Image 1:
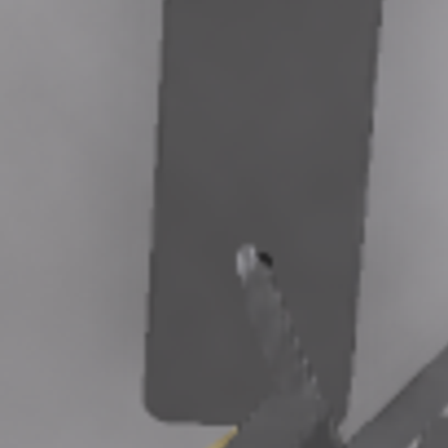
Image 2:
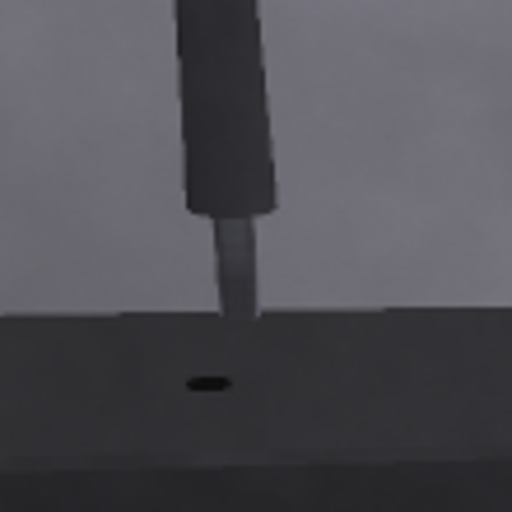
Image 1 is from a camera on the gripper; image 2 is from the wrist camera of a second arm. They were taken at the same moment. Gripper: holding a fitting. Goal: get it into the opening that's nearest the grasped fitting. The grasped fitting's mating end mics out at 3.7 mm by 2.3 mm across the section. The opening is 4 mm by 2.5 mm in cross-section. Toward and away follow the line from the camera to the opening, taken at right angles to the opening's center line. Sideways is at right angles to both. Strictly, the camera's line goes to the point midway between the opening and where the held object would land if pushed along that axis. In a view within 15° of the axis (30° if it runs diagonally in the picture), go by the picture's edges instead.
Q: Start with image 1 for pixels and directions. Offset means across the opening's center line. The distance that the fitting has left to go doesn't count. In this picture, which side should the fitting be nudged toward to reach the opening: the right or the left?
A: It should be nudged toward the right.

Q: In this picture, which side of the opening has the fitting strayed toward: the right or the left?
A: It has strayed toward the left.

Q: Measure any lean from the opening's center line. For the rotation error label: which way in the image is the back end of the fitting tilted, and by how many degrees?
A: Right, 12°

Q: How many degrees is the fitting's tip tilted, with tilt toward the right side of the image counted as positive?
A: -12°

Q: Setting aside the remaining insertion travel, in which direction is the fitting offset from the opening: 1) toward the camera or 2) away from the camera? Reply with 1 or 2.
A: 1

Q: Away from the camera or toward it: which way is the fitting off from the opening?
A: toward
